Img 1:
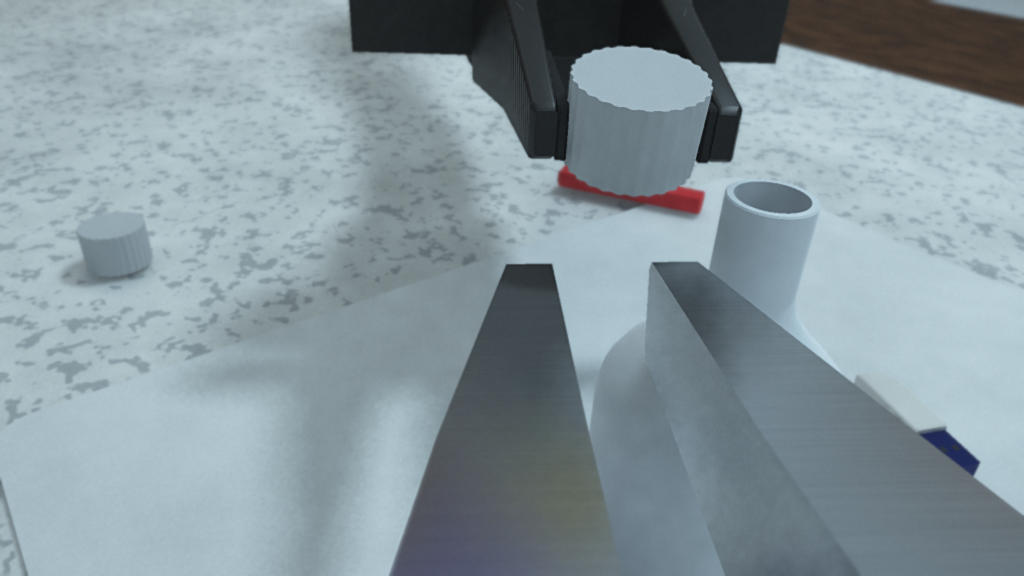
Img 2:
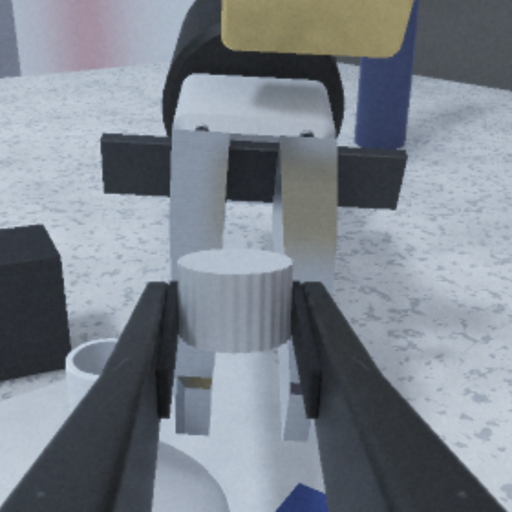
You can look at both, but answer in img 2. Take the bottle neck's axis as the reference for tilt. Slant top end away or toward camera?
toward
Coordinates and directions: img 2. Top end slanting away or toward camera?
away
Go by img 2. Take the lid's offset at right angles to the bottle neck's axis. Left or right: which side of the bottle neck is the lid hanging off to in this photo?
right
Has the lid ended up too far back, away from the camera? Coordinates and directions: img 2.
No
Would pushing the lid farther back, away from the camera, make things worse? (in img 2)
No
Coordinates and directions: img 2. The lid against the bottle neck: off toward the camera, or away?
toward the camera
